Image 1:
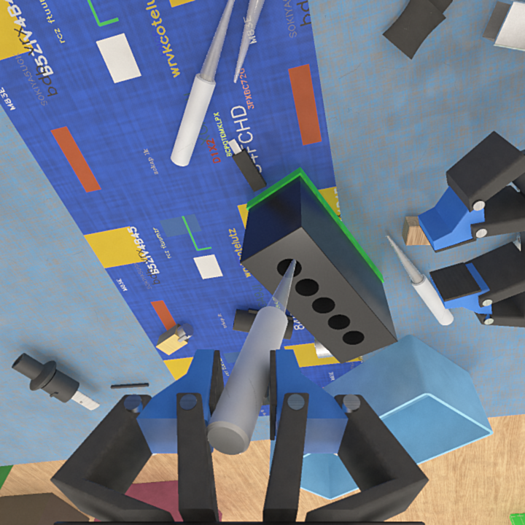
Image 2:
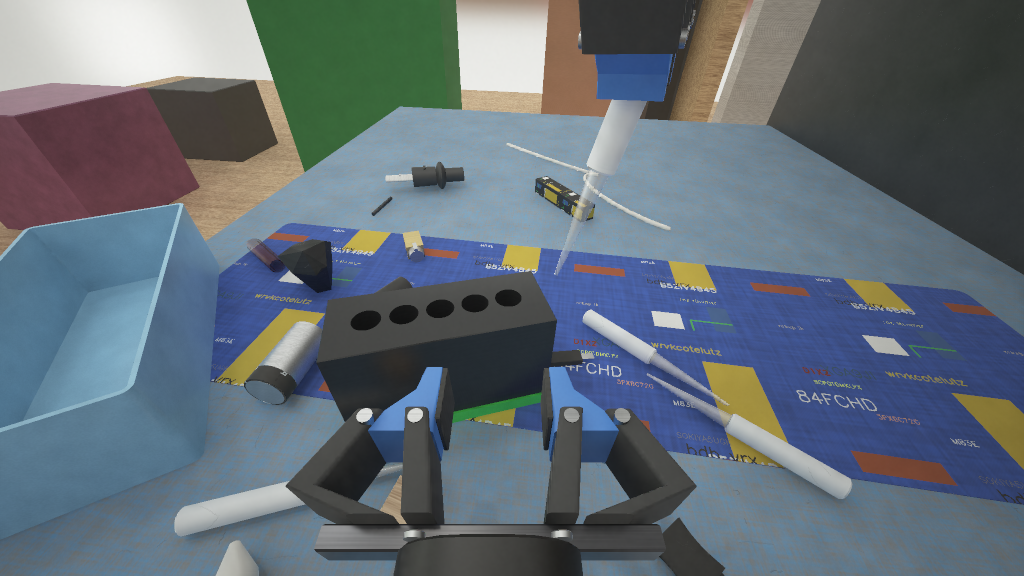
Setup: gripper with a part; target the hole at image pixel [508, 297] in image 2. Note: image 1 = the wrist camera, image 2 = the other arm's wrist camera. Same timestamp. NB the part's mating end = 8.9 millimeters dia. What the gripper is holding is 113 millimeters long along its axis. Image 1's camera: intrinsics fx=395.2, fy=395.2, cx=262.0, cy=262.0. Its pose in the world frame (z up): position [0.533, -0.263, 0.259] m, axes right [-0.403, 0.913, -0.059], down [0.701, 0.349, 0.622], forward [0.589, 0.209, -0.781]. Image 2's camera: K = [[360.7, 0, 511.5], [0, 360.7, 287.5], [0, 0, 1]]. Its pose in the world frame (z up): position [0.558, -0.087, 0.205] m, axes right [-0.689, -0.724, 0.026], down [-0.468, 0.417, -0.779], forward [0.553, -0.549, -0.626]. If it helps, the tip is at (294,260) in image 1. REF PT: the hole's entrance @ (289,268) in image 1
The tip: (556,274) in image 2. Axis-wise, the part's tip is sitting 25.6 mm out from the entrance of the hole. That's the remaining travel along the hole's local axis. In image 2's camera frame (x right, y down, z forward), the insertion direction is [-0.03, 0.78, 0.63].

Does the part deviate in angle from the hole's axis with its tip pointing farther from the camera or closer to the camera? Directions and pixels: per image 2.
Closer
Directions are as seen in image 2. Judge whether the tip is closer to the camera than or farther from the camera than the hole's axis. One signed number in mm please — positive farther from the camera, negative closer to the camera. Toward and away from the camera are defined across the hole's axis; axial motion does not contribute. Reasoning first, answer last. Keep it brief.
Image 2: tip at (556,274), hole at (508,297)
Image 1: tip at (294,260), hole at (289,268)
Let g be the gap along the axis, d the offset away from image 2's camera, and s the offset to the right in image 2
s ≈ 24.4 mm
In image 2 it looks 12.2 mm out along the axis: 0.76 g + 0.65 d - 0.05 s = 12.2
In image 1 it looks 2.6 mm across the axis (right is positive): -0.96 d - 0.27 s = 2.6
Solving: g = 25.8 mm, d = -9.6 mm
So: -9.6
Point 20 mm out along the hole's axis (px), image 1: (289,290)
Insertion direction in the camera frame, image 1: [0.06, -0.62, 0.78]
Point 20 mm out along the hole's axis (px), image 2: (509,269)
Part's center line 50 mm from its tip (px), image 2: (596,178)
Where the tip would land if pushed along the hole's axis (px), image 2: (551,312)
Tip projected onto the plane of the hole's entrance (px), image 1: (294,232)
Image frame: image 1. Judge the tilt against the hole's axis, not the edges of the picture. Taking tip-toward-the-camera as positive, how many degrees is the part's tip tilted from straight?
-12 degrees
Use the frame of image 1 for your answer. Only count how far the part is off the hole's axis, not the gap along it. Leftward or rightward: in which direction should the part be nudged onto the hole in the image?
Leftward
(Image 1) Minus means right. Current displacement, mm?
-2.8 mm
